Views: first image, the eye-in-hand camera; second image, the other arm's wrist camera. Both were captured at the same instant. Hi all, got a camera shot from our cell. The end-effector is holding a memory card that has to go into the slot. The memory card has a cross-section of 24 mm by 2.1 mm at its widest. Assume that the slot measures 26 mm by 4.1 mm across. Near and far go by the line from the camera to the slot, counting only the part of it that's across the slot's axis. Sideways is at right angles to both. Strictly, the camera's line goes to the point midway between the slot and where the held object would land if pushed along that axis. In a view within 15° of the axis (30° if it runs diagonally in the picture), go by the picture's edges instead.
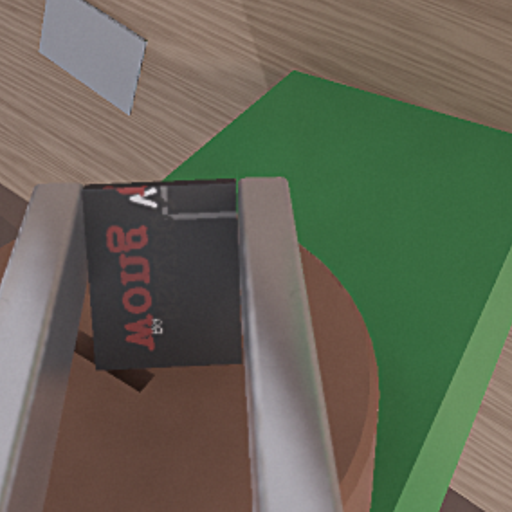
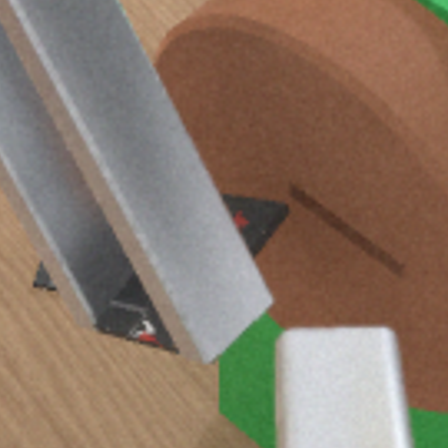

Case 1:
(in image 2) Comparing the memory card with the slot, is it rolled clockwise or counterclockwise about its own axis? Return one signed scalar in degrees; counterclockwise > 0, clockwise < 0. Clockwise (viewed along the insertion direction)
+35
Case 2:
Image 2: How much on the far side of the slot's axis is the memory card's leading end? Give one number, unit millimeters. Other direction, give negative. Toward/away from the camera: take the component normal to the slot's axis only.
+8.0
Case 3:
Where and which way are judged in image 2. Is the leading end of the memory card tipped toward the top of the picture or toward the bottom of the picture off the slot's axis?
up
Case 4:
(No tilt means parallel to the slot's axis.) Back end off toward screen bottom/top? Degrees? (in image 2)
Toward screen bottom, 9°
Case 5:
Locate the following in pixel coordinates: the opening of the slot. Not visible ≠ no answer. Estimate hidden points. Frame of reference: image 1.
x=91, y=349
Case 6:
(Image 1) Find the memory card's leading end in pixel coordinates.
x=169, y=363
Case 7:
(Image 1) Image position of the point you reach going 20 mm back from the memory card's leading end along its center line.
x=163, y=253
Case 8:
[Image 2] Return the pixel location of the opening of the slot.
x=345, y=230
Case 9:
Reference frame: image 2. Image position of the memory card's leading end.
x=246, y=199
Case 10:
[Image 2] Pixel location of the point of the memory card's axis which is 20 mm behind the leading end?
x=178, y=285
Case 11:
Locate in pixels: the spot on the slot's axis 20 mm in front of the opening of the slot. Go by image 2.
x=269, y=303
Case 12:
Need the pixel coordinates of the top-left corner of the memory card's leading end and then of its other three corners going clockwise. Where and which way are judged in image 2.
x=202, y=189, x=285, y=201, x=291, y=210, x=209, y=197
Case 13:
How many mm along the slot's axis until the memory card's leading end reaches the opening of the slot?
6.7 mm
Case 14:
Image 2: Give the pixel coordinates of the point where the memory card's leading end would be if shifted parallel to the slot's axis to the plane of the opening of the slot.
x=271, y=177
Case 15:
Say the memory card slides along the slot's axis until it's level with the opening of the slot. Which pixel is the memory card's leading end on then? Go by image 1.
x=171, y=393
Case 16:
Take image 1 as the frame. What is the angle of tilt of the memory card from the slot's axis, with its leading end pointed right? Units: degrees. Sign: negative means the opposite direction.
-1
